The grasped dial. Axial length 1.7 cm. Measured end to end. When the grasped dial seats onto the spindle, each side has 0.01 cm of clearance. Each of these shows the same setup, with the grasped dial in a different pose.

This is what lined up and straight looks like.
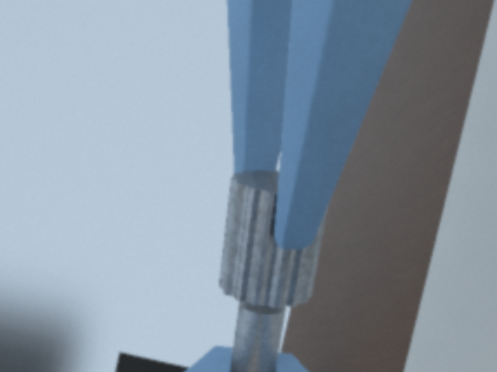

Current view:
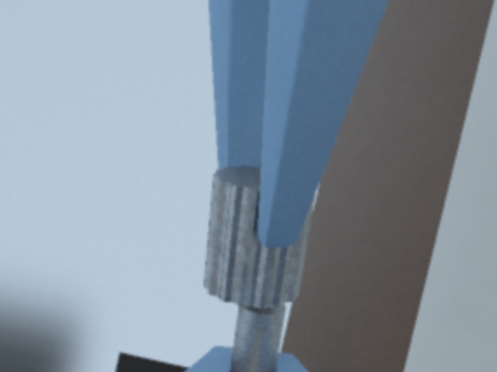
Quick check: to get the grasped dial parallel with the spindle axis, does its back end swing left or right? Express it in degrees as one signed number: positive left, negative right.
-1

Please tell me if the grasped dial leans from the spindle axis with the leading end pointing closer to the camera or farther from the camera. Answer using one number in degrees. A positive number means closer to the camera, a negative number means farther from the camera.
-1

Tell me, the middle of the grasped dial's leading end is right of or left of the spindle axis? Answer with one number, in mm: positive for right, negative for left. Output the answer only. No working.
-2

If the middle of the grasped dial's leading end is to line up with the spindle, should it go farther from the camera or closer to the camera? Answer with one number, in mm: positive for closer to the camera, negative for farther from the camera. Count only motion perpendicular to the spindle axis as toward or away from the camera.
-3

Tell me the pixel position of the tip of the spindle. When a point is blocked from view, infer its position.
x=263, y=300

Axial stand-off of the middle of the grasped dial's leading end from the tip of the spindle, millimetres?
3 mm

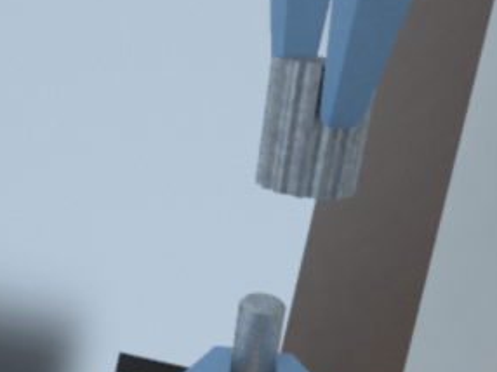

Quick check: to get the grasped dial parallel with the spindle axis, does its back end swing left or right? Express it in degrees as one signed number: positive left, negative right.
0

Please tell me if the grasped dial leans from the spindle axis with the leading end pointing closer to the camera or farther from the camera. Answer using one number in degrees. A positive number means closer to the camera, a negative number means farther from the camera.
0

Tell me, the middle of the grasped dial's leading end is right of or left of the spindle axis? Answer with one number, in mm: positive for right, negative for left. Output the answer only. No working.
4

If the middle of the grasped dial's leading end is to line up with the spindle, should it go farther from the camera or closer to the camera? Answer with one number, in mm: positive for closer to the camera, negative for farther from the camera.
2

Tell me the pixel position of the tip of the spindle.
x=263, y=300

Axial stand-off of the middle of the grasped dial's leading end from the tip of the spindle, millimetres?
18 mm

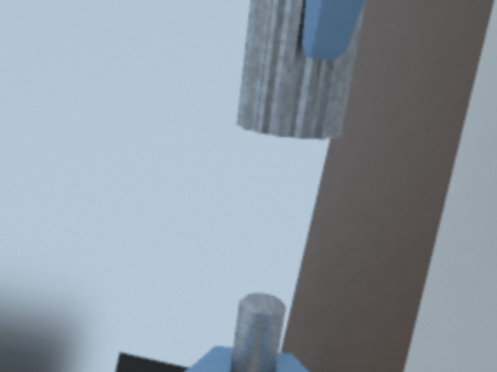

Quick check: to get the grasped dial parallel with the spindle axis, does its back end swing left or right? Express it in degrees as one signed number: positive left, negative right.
0

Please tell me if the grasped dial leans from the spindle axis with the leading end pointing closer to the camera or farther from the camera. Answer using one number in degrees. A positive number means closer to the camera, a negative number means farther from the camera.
0

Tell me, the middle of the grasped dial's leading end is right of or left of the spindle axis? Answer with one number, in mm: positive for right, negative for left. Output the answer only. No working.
0

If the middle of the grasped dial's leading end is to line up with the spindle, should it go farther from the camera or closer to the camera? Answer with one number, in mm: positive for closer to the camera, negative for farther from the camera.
0

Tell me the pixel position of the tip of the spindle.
x=263, y=300

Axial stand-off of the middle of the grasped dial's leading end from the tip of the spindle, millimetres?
26 mm

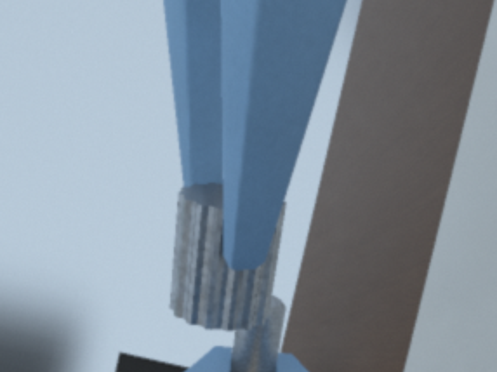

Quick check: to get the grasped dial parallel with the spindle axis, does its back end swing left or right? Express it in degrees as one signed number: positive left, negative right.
0

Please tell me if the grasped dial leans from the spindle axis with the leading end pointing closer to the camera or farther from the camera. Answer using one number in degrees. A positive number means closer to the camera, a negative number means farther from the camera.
0

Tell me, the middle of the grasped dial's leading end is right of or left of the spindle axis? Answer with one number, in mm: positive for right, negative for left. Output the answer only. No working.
-7

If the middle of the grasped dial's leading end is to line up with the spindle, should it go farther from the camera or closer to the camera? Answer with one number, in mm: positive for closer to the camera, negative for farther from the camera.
-10

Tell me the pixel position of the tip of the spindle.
x=263, y=300

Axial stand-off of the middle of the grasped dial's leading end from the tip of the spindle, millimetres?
1 mm

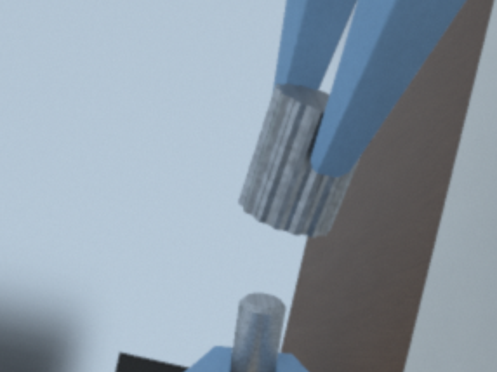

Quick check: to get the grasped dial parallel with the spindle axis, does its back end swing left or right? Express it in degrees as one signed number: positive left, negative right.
11

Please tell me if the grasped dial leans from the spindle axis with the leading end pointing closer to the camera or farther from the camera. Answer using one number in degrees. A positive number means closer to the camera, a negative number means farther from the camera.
-4

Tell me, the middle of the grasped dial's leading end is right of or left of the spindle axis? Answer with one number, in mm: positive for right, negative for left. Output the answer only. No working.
1

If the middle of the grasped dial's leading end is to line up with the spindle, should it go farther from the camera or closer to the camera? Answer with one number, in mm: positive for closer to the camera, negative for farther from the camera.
2

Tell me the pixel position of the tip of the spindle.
x=263, y=300

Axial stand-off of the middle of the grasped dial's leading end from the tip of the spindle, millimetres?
14 mm

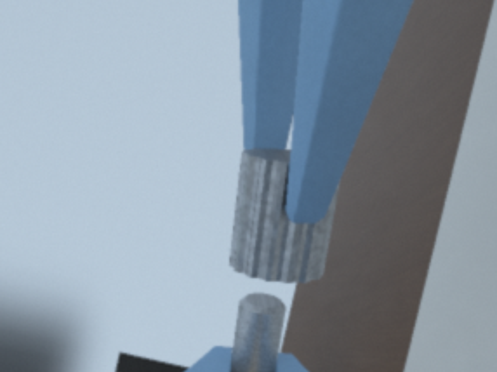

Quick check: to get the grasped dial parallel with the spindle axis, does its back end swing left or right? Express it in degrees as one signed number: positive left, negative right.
-1

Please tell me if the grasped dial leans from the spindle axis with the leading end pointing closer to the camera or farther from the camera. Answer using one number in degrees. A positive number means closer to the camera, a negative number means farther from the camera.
3

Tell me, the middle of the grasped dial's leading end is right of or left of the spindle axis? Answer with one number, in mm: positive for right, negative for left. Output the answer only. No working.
1

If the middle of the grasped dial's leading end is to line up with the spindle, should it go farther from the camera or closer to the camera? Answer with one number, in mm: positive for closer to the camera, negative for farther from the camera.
0

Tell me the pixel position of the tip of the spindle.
x=263, y=300

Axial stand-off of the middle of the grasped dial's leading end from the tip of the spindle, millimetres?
5 mm

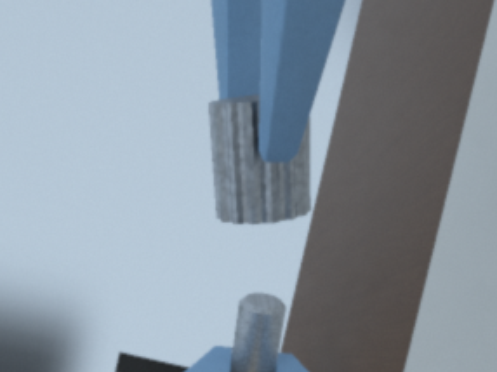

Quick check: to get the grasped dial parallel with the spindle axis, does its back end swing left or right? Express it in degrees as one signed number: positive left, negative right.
-11

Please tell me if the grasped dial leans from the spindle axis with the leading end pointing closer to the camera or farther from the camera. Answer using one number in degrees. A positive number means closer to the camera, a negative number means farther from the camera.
3

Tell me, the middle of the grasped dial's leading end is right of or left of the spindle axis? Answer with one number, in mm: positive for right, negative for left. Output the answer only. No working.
-2

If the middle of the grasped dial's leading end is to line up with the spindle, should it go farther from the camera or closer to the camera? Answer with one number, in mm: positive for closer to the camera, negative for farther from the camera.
5

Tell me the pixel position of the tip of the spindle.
x=263, y=300

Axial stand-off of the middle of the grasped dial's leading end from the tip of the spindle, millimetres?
13 mm
